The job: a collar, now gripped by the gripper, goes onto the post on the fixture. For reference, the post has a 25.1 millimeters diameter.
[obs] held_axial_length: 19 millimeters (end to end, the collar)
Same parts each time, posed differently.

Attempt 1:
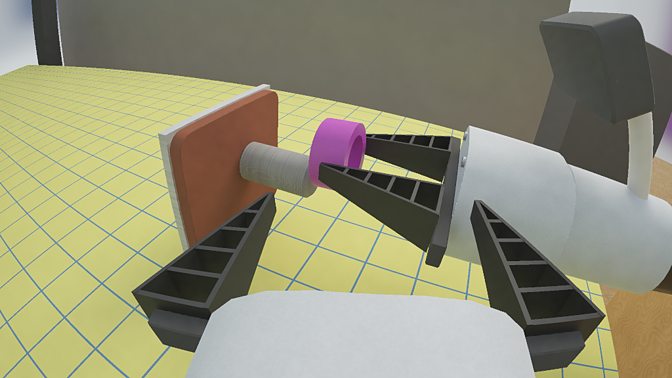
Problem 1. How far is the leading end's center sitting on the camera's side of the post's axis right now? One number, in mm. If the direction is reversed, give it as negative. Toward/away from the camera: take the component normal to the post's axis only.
10.3
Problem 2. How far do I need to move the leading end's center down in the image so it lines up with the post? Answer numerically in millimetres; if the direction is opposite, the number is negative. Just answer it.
16.2
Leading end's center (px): (323, 152)
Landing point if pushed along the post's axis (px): (316, 150)
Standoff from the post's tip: 4.6 mm

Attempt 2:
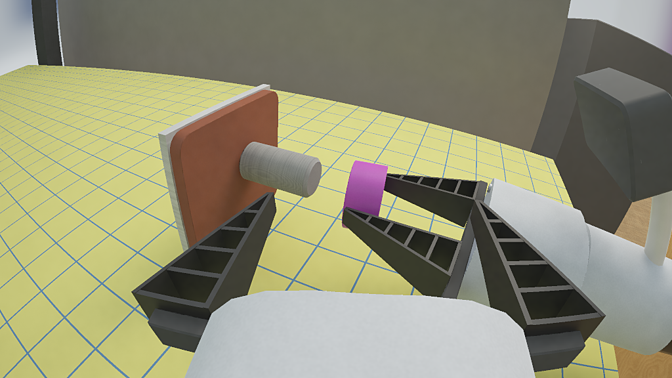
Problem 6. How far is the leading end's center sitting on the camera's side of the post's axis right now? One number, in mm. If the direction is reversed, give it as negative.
1.3
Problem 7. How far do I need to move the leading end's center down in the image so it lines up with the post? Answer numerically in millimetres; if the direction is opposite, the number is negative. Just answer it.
-3.0
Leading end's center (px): (349, 193)
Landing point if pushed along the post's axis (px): (312, 183)
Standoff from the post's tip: 23.3 mm

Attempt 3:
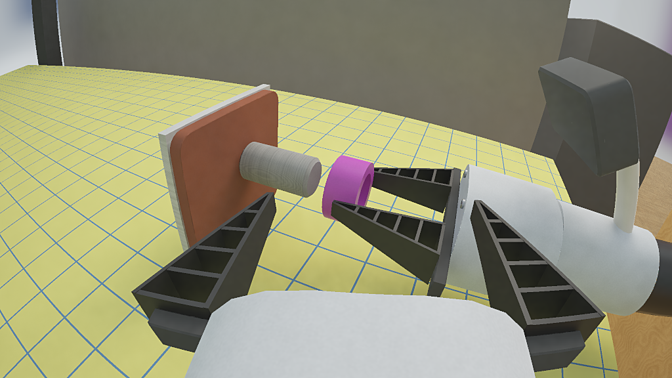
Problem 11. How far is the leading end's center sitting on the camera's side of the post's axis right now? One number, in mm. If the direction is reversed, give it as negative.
-7.3
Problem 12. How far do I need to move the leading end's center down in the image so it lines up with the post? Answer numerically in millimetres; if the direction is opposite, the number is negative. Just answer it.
-1.2
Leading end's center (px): (334, 186)
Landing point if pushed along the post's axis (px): (317, 181)
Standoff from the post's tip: 11.1 mm

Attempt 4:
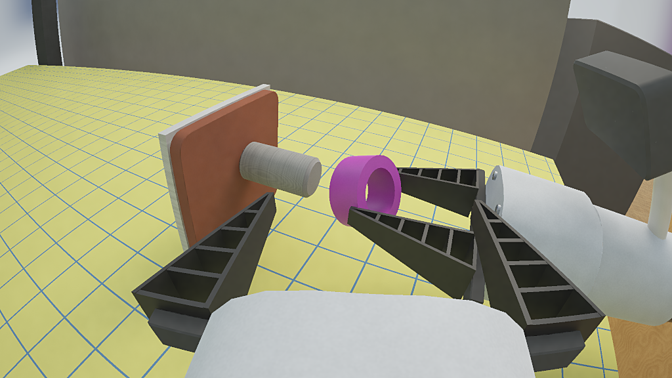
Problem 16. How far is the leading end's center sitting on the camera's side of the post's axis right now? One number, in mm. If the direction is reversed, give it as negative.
7.0
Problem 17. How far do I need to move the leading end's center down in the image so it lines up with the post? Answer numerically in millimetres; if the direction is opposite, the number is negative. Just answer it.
-0.9
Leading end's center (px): (353, 191)
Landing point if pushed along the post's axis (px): (310, 179)
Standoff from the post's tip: 26.4 mm

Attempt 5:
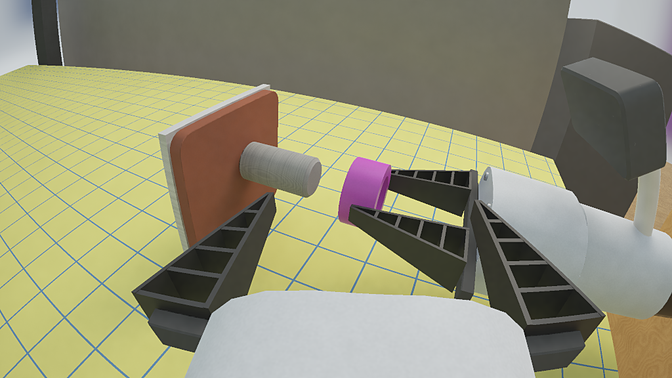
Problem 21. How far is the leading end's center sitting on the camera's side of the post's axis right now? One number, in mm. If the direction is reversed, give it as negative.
-0.3
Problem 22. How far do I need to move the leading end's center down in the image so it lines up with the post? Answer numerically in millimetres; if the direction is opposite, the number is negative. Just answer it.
-0.4
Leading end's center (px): (350, 189)
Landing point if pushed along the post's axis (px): (314, 179)
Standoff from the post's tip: 22.8 mm

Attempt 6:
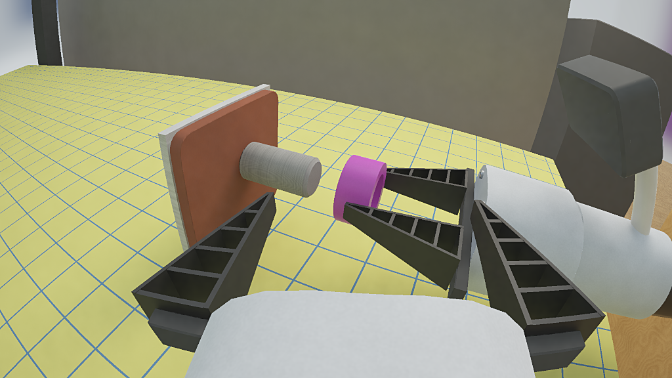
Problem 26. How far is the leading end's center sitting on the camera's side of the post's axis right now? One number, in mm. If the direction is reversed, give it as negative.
0.0
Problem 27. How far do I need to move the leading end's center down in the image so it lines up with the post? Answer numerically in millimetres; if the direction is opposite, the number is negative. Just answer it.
0.0
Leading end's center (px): (345, 187)
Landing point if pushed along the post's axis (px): (314, 178)
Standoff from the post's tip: 19.8 mm
